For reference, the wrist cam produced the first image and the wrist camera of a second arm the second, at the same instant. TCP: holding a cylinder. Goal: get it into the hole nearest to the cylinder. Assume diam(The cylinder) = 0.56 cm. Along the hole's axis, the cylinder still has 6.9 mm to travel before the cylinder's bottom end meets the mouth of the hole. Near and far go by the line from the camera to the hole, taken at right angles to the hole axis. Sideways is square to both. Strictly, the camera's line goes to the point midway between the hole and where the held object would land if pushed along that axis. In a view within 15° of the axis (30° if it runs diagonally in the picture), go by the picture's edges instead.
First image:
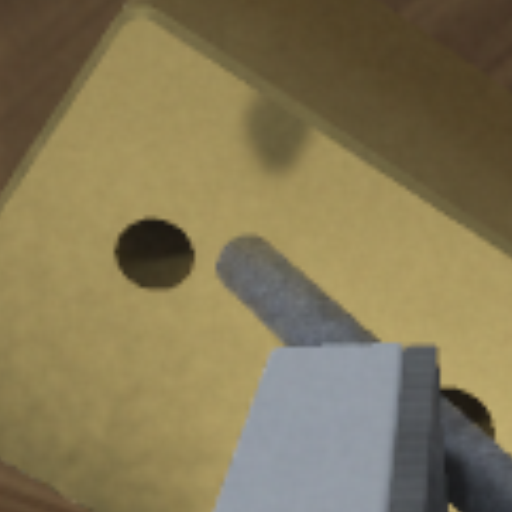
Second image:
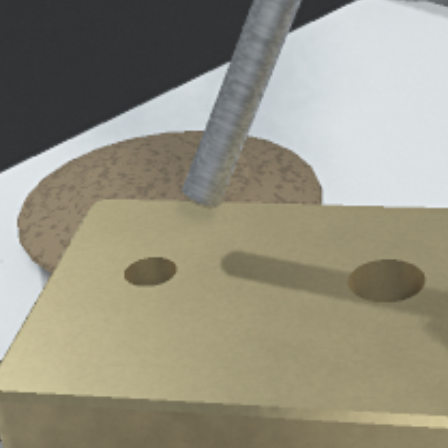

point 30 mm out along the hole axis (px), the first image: (91, 402)
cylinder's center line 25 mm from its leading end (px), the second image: (268, 23)
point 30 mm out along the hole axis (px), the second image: (113, 60)
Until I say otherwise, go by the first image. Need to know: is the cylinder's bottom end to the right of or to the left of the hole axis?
right
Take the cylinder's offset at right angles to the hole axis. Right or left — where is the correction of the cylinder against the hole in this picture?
Left
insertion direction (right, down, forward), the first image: [-0.03, -0.44, 0.90]
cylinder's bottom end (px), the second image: (199, 201)
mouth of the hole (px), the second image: (150, 271)
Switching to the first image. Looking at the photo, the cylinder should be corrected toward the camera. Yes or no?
No
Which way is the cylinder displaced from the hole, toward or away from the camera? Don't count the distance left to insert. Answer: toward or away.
toward
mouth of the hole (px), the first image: (154, 254)
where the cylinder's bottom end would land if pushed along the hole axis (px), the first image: (252, 231)
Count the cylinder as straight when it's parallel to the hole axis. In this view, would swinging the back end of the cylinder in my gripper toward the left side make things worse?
No
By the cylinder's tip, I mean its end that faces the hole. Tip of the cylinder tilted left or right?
Left
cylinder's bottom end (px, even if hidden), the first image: (242, 260)
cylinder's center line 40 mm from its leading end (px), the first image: (446, 448)
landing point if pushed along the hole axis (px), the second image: (205, 244)
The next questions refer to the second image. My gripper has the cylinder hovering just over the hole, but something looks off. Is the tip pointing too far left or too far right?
Too far left.
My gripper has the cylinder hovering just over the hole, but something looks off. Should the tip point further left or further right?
Further right.
